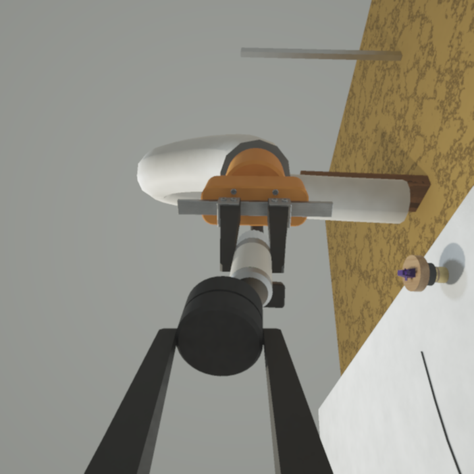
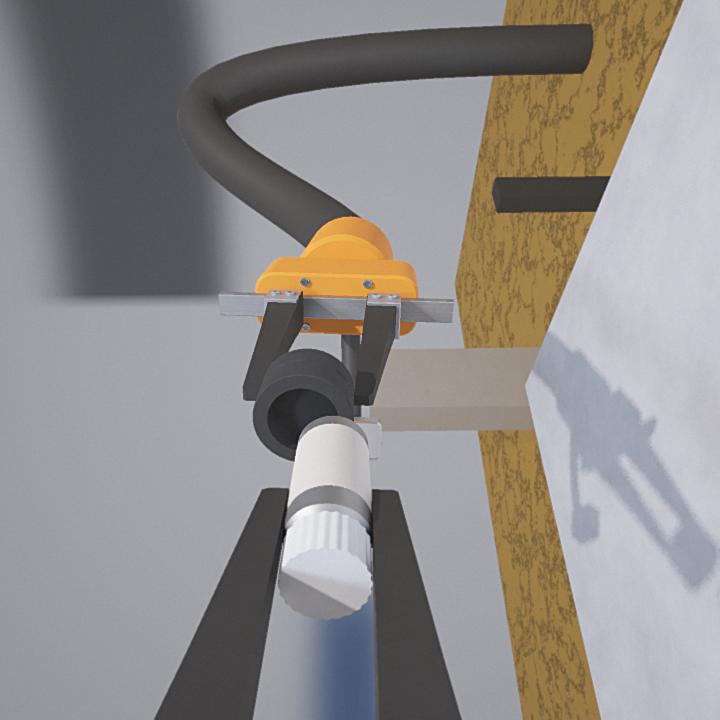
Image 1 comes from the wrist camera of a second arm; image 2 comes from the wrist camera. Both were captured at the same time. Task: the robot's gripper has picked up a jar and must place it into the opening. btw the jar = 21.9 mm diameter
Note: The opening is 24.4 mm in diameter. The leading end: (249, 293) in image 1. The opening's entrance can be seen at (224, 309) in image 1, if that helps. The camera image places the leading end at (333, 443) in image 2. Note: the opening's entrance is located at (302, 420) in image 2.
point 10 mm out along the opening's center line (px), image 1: (226, 297)
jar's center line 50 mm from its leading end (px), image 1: (252, 250)
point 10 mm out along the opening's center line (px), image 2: (300, 436)
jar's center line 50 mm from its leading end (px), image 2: (326, 557)
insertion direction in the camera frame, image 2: [0.00, -0.40, 0.92]
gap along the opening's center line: 14.7 mm
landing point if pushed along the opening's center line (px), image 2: (335, 420)
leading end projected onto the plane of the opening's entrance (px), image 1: (248, 311)

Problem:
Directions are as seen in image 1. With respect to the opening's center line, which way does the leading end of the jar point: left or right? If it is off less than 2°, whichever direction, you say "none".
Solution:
none

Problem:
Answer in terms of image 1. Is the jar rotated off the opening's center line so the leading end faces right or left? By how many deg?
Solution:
left, 1°

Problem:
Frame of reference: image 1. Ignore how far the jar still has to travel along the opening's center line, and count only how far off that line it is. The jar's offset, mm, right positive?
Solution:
10.9 mm
